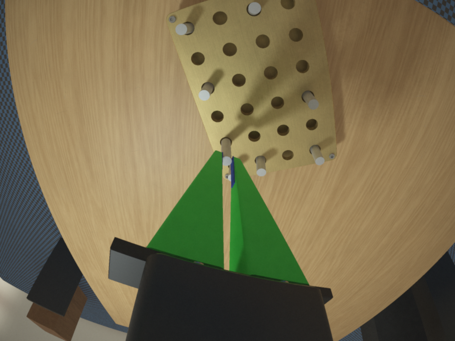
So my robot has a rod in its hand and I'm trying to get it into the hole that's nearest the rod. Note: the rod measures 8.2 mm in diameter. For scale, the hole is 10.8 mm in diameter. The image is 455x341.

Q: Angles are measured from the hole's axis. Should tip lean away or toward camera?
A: toward
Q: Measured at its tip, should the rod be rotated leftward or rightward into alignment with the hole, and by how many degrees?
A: Rightward, 5°
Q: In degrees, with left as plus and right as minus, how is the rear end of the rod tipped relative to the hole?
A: -5°
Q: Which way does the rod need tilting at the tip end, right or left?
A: Right
